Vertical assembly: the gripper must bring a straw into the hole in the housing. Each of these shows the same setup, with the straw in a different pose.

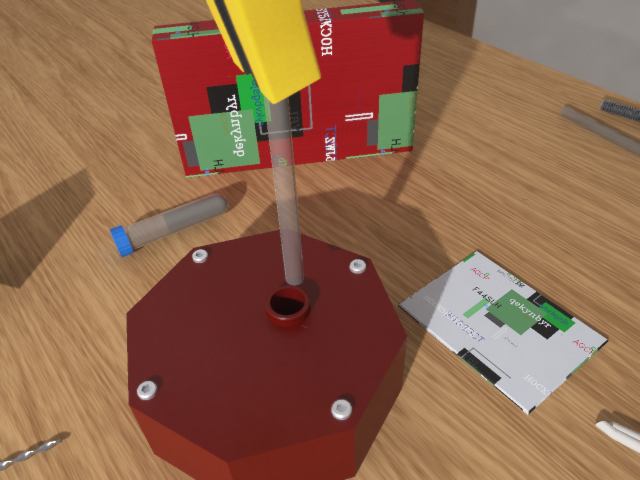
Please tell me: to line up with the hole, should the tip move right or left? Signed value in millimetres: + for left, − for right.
+4
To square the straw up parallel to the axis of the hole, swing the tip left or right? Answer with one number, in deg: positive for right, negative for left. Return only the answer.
0
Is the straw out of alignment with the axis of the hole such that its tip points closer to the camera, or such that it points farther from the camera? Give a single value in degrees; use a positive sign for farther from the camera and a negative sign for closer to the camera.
0
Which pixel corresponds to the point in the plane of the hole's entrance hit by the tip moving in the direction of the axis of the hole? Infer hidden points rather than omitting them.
[297, 301]
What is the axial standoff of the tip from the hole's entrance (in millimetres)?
13

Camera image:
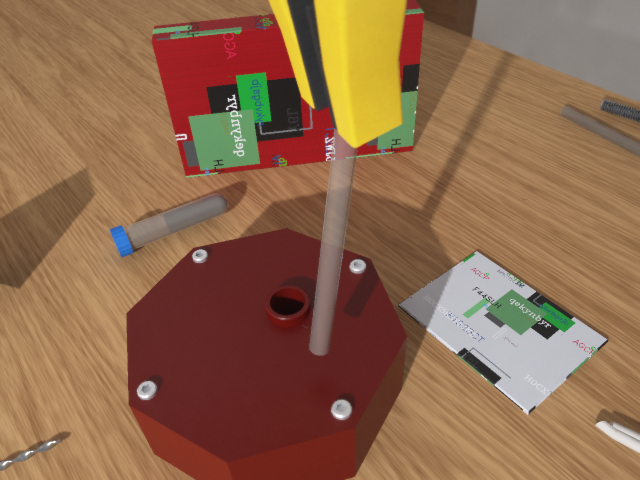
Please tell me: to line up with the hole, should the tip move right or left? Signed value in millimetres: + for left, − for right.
+10
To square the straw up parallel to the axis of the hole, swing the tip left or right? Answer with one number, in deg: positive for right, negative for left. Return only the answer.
+9
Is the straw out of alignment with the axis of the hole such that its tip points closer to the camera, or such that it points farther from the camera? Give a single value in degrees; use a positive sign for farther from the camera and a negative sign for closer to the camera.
-11
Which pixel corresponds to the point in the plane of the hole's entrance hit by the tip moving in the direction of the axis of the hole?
[320, 363]
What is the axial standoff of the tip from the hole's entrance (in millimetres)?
9

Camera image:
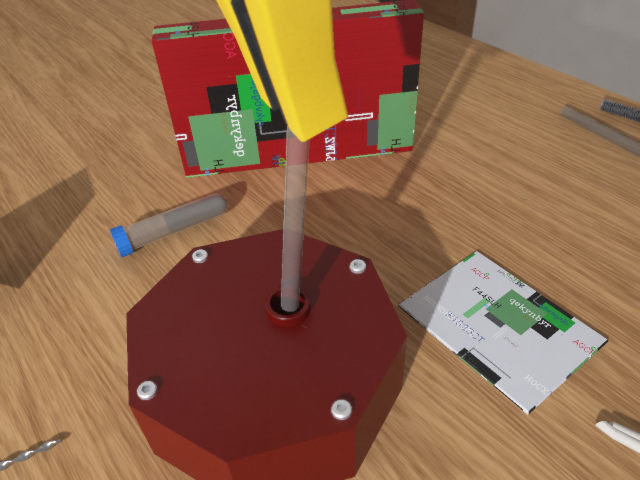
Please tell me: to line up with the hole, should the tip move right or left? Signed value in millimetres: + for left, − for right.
+1
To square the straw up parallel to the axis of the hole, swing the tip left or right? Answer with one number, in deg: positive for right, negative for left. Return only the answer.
+7
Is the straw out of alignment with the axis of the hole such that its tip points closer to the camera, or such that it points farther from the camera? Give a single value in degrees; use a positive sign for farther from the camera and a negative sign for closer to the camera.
-1
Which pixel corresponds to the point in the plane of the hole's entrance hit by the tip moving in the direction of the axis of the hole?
[290, 309]
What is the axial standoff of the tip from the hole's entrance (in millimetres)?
3

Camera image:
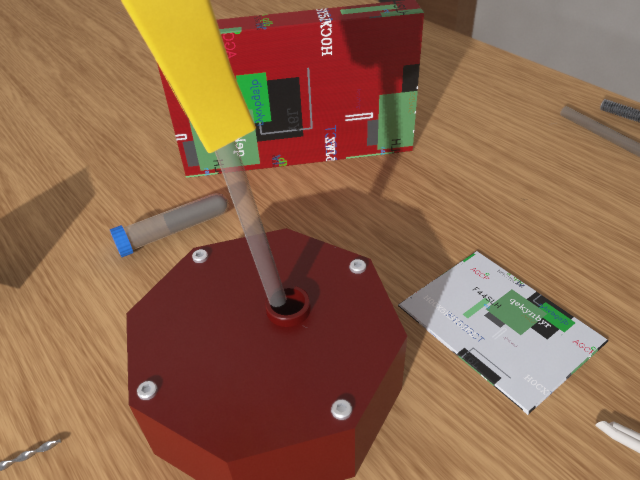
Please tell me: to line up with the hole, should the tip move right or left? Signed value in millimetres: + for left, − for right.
-4
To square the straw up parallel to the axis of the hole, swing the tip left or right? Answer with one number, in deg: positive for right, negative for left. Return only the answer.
-7
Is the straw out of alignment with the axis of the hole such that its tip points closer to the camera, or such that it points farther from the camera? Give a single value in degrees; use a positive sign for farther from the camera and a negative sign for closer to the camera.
+1
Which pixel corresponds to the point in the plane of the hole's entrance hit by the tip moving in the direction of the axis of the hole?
[277, 300]
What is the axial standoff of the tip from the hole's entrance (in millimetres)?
1
